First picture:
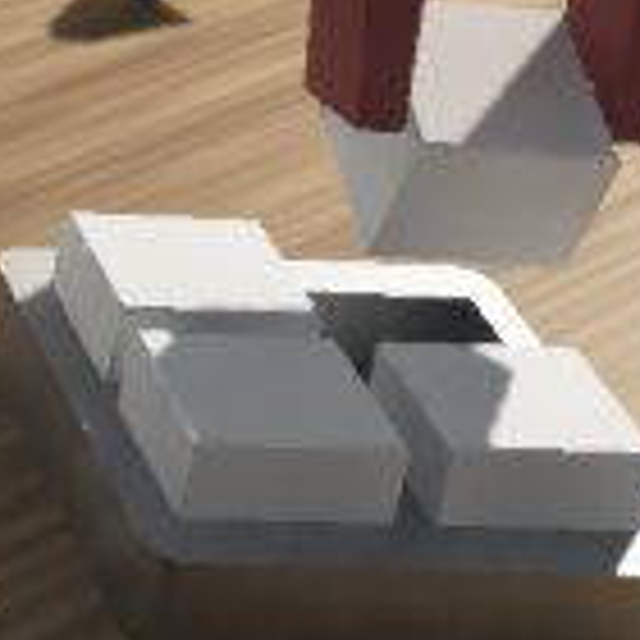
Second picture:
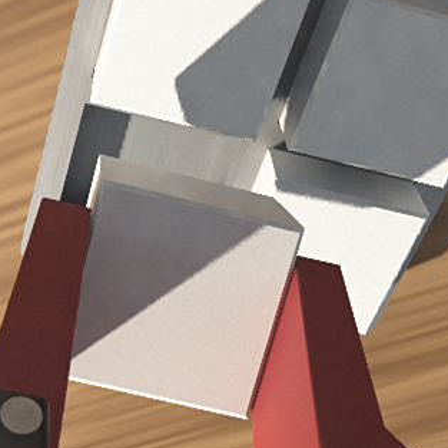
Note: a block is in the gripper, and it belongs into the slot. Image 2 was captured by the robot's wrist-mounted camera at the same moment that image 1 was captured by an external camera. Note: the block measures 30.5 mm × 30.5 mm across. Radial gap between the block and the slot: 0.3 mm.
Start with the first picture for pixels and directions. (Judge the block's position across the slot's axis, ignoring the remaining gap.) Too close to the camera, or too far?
Too close.

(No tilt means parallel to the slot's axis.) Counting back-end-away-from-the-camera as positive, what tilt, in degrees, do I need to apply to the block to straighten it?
18 degrees

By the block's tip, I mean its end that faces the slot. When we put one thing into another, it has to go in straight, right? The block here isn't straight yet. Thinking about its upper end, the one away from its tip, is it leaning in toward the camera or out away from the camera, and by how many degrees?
In toward the camera, 18 degrees.

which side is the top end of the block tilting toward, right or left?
right

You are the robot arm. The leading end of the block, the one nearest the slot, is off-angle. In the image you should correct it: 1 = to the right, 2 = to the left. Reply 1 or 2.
1

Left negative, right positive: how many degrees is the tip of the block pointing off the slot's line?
-10°

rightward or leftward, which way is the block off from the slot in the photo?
leftward

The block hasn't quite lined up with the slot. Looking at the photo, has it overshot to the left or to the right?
It has overshot to the left.
